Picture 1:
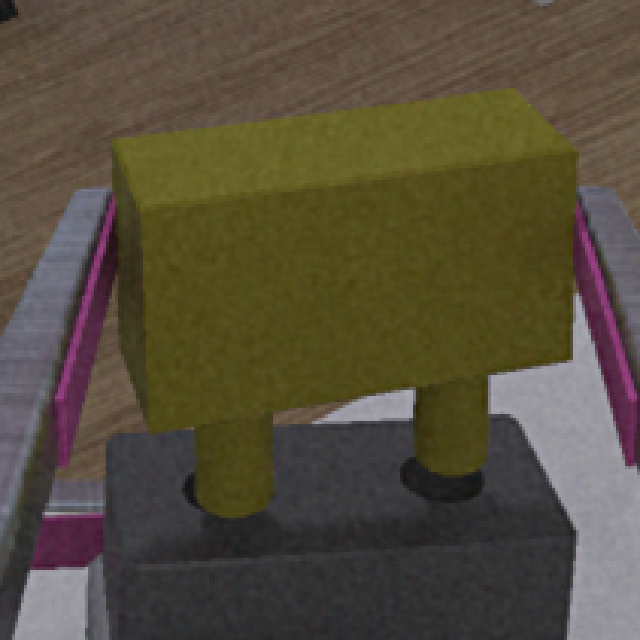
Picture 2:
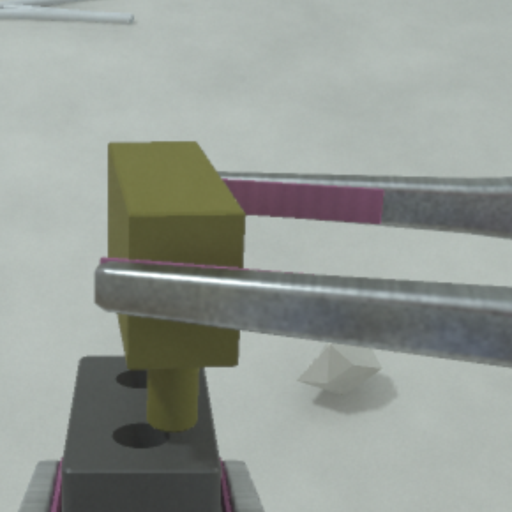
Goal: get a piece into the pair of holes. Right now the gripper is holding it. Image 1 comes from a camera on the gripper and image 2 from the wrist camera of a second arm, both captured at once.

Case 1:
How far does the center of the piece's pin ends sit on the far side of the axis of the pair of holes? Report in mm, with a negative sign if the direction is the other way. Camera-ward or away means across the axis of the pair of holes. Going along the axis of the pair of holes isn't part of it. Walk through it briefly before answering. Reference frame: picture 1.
Picture 1: leading end at x=344, y=477, pair of holes at x=335, y=482
Picture 2: leading end at x=163, y=388, pair of holes at x=141, y=405
Let g be the gap along the axis, d the offset away from picture 1's camera, and s the offset to the right in picture 1
s ≈ 0.9 mm
In picture 1 it looks 0.6 mm out along the axis: 0.84 g + 0.55 d = 0.6
In picture 2 it looks 3.5 mm across the axis (right is positive): -0.97 d + 0.24 s = 3.5
Solving: g = 2.9 mm, d = -3.4 mm
So: -3.4
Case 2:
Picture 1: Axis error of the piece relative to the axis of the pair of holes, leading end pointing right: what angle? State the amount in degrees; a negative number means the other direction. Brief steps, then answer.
Leading end at x=344, y=477
30 mm back along its center line: x=342, y=199
If it were straight, that would be at x=364, y=196
The difference has a component of 21.2 px left
At about 10.46 px/mm, that's 21.2 / 10.46 = 2.0 mm
Its tail end leans asin(2.0 / 30) = 4° that way, so its leading end points right
So: 4
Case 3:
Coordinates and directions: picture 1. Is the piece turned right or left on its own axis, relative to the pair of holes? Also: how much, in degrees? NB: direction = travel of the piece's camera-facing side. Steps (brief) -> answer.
Across its leading end, its midline runs from x=198, y=505 to x=484, y=451
Matched to the pair of holes, that would run from x=195, y=495 to x=489, y=459
So it's rolled about 6° right
So: 6 degrees right
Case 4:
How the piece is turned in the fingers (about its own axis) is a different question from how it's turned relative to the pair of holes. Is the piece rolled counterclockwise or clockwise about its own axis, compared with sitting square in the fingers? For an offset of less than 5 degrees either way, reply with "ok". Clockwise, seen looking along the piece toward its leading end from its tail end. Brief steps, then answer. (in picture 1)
Across its leading end, its midline runs from x=198, y=505 to x=484, y=451
Square in the fingers, that would run from x=195, y=477 to x=494, y=477
So it's rolled about 17° counterclockwise
So: Counterclockwise
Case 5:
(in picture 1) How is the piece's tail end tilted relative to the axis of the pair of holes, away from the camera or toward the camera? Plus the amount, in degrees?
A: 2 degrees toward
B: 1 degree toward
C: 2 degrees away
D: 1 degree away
A
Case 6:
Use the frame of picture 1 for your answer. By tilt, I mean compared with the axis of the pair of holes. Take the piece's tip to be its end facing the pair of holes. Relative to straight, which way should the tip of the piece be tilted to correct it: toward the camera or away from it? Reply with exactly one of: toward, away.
toward
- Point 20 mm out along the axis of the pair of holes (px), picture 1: x=347, y=302
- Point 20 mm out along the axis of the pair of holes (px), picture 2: x=141, y=286
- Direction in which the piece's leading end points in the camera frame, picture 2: [-0.01, 0.95, 0.32]
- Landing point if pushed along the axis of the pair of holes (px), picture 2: x=163, y=404
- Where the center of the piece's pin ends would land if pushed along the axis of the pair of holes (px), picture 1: x=343, y=503
